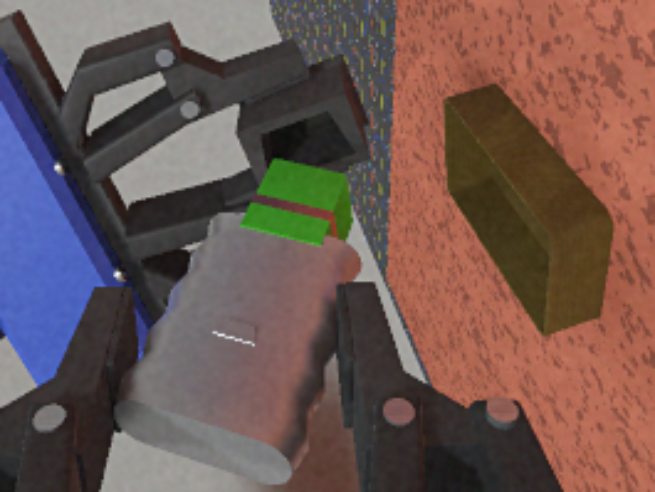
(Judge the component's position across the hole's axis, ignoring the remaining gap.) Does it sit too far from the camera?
Yes.
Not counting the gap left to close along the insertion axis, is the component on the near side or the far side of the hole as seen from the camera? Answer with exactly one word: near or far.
far
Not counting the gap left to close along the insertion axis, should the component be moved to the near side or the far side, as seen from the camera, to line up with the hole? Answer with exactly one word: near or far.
near
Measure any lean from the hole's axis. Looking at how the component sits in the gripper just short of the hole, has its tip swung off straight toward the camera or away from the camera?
Its tip has swung 11° toward the camera.
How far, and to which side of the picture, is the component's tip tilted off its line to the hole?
17° to the right
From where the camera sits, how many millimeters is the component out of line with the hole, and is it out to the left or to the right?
1 mm, to the right
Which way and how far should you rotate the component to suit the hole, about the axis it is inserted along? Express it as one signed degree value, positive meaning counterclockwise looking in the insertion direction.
+25°
